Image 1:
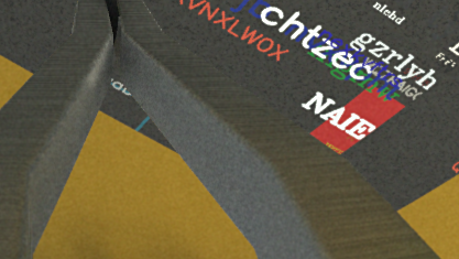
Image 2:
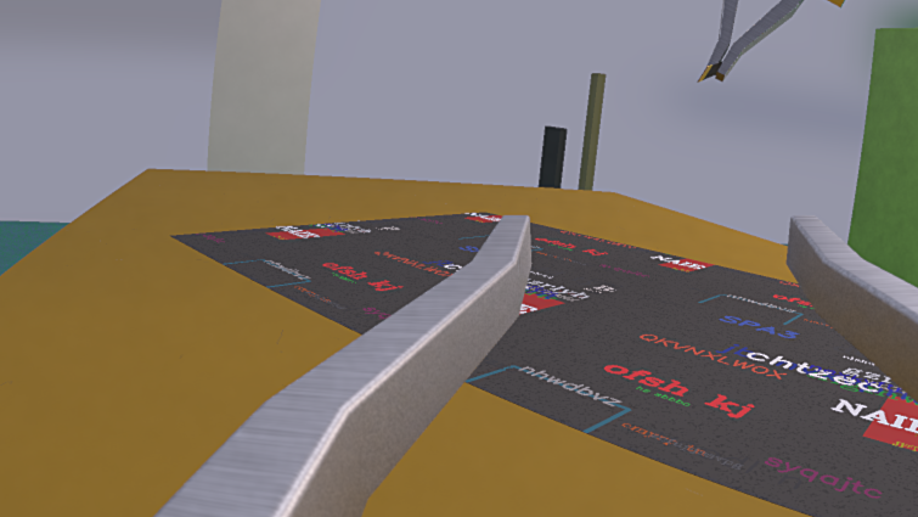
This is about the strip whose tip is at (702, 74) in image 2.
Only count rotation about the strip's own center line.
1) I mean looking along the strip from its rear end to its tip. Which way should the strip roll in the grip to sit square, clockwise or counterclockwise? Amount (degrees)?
6° clockwise
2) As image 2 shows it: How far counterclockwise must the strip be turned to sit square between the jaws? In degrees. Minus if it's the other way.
6
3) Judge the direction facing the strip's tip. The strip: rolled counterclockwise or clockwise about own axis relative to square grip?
clockwise
